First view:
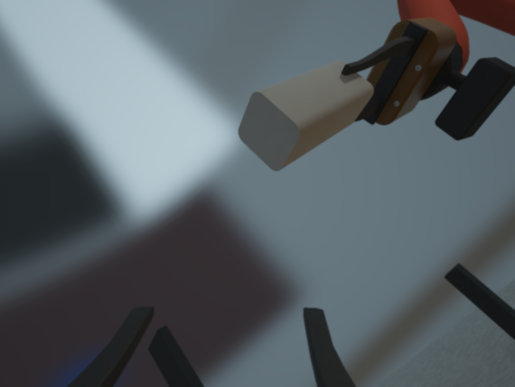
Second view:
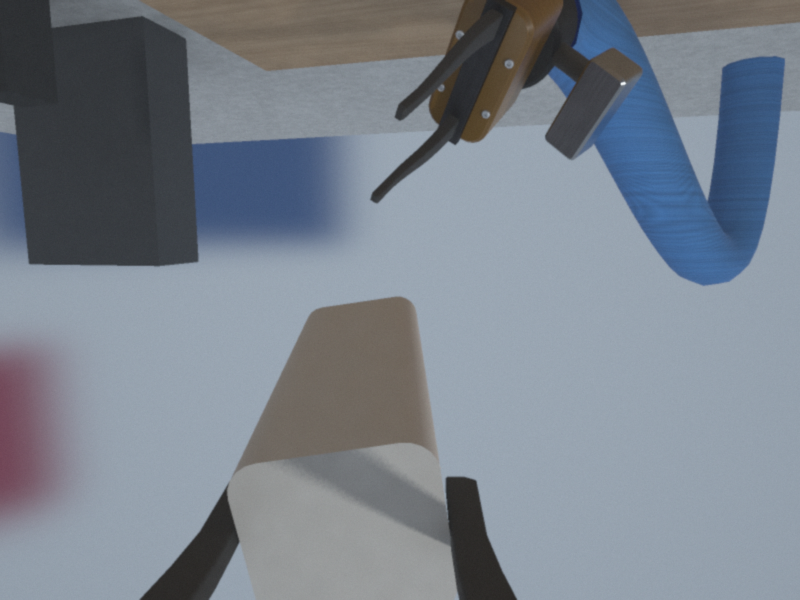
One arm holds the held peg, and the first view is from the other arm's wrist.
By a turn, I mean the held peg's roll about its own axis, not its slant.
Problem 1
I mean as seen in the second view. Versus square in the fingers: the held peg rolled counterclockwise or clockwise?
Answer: counterclockwise
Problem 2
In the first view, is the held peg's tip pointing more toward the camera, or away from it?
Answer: toward
